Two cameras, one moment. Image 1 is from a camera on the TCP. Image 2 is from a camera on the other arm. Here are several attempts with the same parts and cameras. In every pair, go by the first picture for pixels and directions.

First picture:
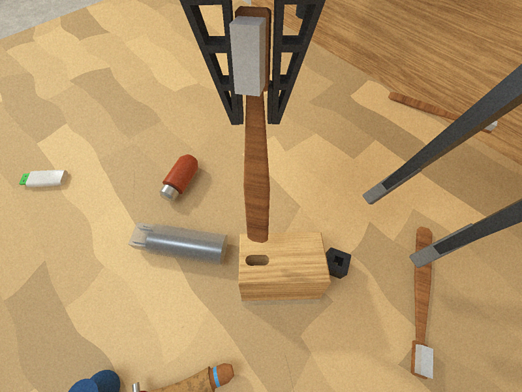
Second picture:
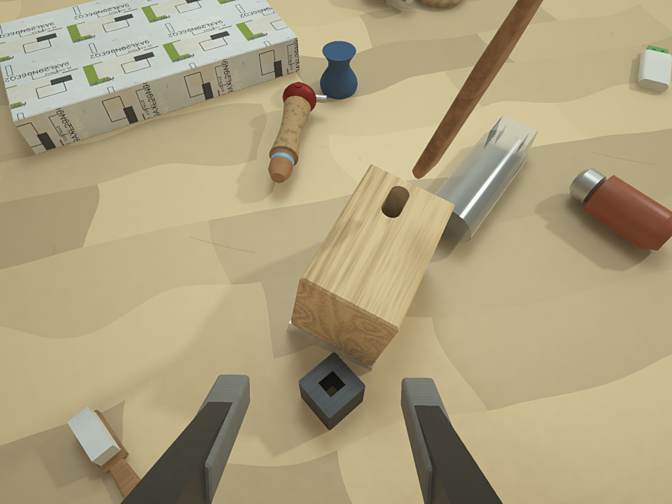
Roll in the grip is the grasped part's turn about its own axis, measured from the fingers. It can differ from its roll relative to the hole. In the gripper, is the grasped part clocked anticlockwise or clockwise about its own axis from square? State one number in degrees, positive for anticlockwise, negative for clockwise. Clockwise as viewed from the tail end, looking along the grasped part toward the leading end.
-14
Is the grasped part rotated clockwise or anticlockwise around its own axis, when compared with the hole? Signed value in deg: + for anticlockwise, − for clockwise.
-14
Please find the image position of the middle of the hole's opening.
[257, 260]
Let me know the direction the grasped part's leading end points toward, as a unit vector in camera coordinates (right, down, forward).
[0.00, 0.67, 0.75]

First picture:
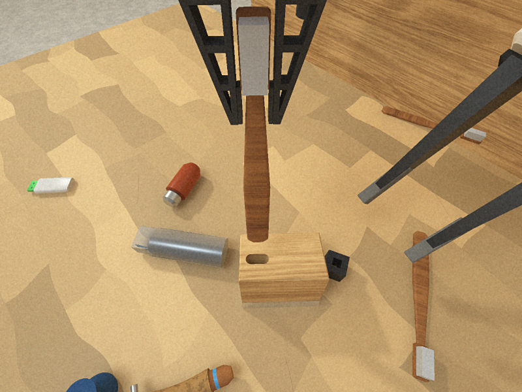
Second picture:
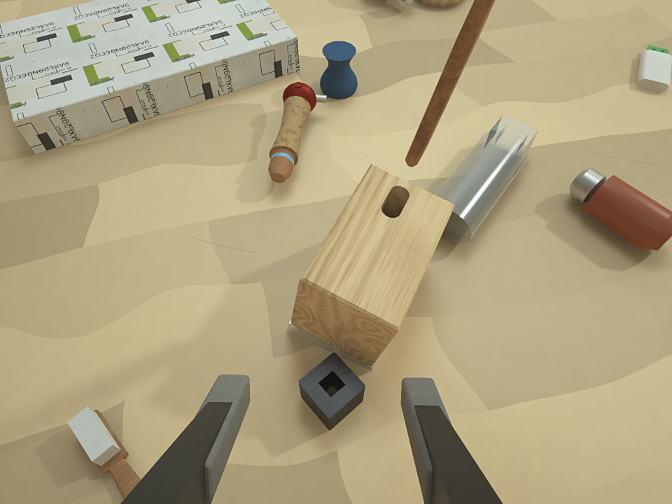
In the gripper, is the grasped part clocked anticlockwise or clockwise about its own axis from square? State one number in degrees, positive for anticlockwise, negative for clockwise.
0
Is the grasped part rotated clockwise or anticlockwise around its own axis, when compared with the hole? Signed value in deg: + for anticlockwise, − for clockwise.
0
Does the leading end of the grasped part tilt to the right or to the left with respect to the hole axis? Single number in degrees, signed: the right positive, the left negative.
0
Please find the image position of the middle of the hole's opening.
[257, 258]
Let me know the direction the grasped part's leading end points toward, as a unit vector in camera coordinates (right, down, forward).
[0.00, 0.67, 0.75]

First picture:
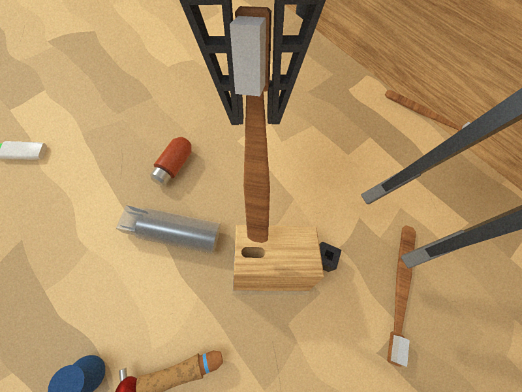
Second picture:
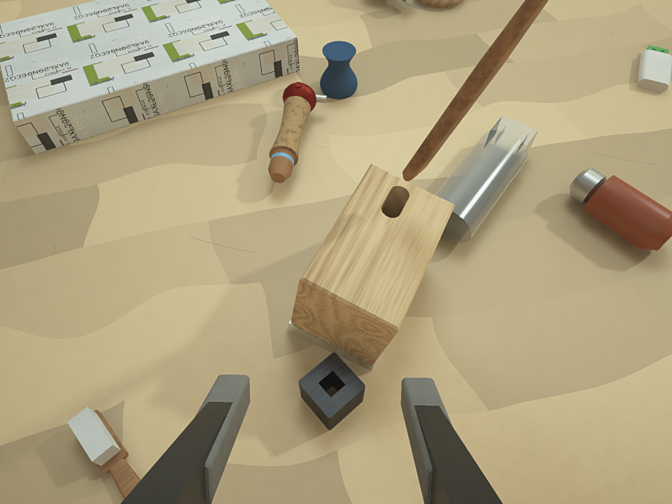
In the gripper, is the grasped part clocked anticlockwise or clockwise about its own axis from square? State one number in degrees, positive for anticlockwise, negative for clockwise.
-14
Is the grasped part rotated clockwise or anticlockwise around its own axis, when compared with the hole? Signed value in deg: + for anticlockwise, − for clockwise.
-14
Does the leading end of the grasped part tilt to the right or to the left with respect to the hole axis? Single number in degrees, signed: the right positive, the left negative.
7
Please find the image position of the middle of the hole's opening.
[253, 252]
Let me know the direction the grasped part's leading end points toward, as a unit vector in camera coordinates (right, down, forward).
[0.00, 0.67, 0.75]
